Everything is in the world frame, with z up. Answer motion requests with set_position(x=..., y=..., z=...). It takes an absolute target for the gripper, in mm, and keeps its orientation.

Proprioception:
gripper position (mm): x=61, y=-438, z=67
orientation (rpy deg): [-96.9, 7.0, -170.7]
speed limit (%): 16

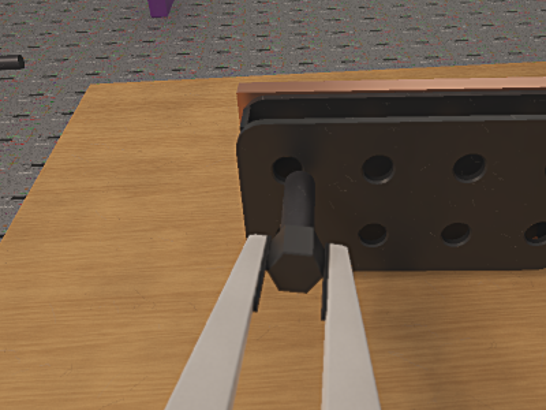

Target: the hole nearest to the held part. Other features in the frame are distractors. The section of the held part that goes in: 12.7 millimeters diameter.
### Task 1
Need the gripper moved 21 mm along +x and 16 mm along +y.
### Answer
set_position(x=82, y=-422, z=67)
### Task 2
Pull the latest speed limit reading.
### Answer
16%
